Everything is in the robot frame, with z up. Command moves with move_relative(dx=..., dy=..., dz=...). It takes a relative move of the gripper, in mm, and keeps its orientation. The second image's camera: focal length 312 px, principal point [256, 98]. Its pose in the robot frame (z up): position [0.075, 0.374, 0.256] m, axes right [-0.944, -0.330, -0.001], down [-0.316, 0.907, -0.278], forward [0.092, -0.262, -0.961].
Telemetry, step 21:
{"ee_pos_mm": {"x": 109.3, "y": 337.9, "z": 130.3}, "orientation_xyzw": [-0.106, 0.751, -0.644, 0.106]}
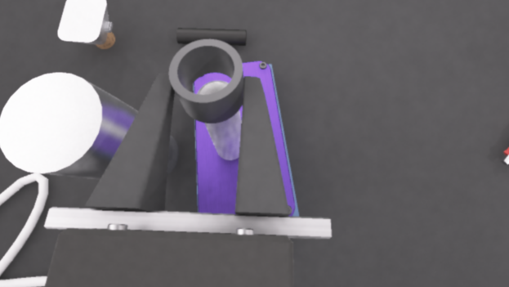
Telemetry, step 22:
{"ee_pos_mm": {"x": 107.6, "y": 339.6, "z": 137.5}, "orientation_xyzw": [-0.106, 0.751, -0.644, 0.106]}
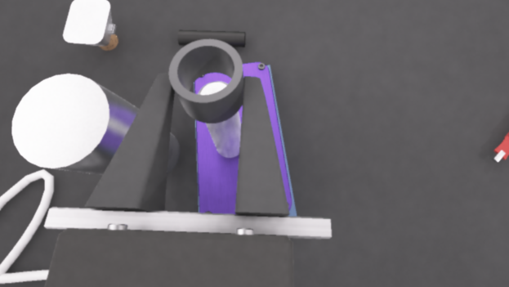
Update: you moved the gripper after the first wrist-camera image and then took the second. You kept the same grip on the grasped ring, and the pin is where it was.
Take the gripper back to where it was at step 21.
move_relative(dx=1.7, dy=-1.7, dz=-7.2)

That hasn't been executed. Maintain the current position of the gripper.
move_relative(dx=0.0, dy=0.0, dz=0.0)
